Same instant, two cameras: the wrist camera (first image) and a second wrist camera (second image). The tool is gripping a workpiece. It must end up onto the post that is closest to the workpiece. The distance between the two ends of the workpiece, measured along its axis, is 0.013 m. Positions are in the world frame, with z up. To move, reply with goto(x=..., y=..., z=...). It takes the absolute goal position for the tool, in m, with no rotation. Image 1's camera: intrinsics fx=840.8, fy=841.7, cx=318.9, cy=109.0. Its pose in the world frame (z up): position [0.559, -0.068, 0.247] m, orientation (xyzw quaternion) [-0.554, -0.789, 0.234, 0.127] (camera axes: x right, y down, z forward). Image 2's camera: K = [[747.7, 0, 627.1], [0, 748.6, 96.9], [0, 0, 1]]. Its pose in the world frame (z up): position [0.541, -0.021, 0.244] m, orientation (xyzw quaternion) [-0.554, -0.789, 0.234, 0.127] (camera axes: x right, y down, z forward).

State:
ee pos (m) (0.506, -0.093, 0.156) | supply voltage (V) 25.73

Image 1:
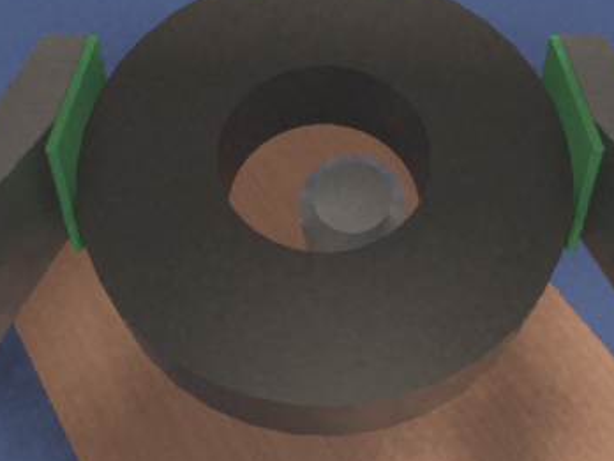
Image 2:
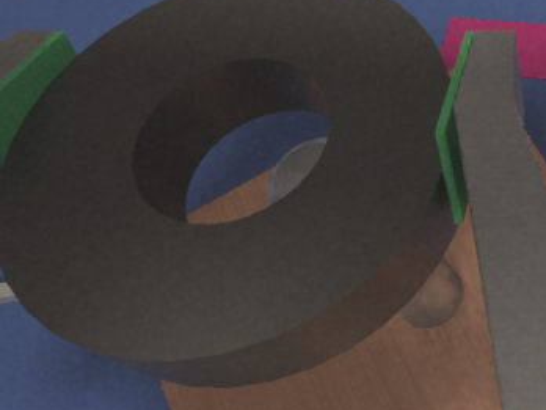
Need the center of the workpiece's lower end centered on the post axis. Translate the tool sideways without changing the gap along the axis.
goto(x=0.503, y=-0.090, z=0.156)
